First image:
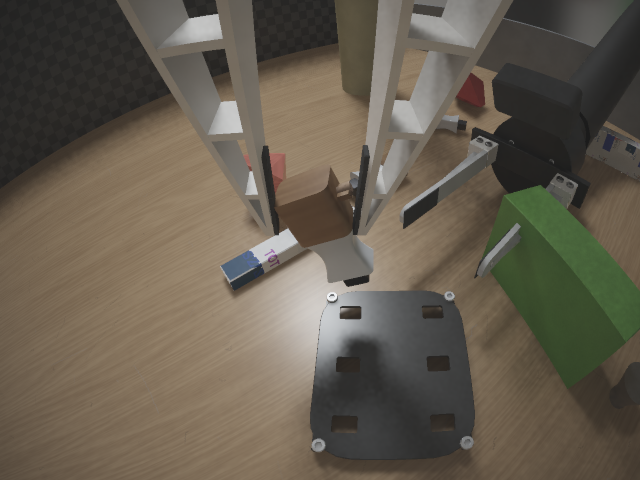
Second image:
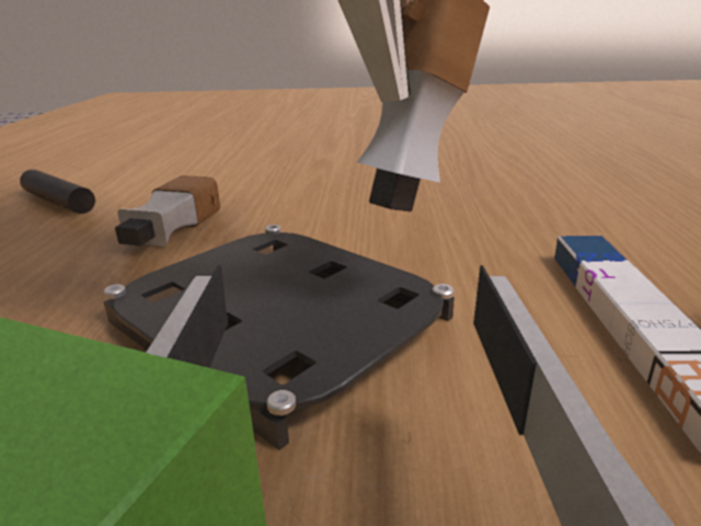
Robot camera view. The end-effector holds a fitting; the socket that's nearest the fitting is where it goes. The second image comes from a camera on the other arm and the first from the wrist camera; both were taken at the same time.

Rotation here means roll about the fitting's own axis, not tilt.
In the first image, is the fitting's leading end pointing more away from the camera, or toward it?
Away
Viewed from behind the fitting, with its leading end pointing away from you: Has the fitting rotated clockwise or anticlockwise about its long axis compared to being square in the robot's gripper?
Clockwise
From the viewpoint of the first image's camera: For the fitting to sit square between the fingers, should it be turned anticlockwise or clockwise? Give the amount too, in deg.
Anticlockwise, 8 degrees
